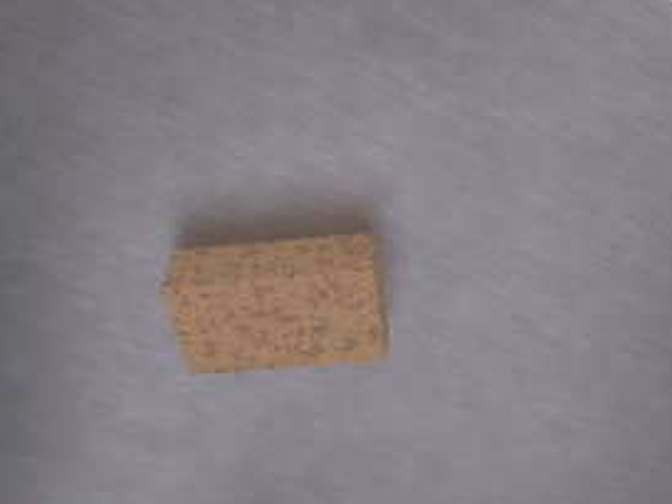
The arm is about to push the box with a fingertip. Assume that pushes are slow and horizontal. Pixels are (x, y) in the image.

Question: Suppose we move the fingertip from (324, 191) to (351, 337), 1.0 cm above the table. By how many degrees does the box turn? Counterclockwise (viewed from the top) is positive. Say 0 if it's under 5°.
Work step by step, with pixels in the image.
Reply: In the image, it goes mostly down.
The center of mass is at (280, 305).
The push's line passes right of the center of mass.
Pushing down, right of the center of mass, turns it clockwise.
Answer: -49
